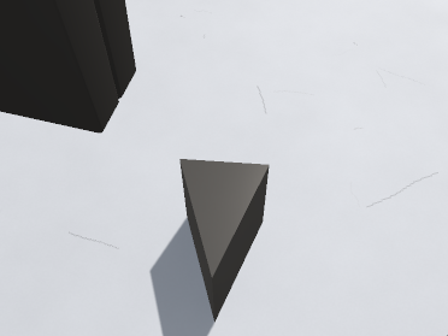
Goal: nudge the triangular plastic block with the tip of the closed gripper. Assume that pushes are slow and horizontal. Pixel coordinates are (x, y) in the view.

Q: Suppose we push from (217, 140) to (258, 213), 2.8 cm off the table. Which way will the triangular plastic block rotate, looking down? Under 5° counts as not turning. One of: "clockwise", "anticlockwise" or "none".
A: clockwise
